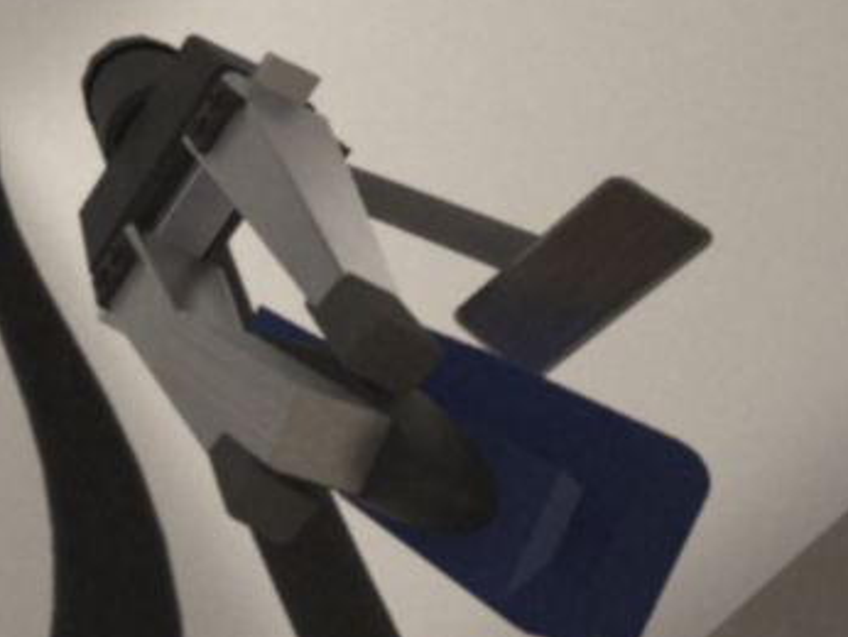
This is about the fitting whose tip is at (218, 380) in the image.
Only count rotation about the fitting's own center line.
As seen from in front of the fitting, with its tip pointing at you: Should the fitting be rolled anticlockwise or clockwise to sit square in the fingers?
Clockwise
